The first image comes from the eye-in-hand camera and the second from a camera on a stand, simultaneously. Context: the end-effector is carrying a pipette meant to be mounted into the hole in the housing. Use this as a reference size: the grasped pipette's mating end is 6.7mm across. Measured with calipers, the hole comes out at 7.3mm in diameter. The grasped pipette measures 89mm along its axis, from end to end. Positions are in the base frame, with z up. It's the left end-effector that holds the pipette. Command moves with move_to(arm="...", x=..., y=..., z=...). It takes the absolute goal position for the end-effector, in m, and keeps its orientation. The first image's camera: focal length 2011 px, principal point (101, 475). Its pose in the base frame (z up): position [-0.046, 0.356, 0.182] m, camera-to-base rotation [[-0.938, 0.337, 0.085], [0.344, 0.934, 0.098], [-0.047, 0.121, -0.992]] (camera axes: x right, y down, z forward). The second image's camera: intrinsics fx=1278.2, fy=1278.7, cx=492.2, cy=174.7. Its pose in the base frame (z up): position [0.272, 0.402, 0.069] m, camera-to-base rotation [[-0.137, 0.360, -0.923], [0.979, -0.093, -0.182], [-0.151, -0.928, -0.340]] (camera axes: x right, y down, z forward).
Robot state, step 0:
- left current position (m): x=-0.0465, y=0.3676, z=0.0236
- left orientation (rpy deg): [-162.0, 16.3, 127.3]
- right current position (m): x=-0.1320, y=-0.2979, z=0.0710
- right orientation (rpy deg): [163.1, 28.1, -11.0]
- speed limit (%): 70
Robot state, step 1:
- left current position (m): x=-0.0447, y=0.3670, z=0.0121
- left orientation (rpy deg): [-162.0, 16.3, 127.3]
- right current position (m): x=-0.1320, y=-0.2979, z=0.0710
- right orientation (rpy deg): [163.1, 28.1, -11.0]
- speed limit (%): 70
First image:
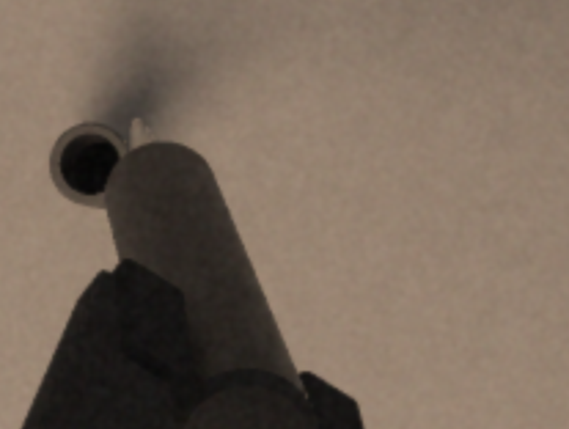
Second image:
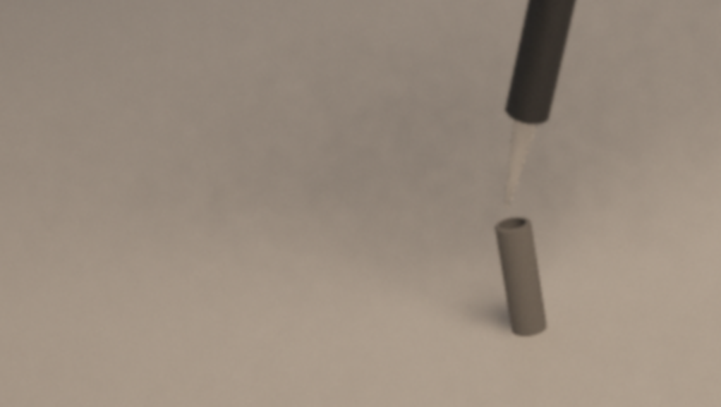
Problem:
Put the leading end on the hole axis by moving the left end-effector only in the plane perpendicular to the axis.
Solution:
move_to(arm="left", x=-0.0378, y=0.3694, z=0.0121)
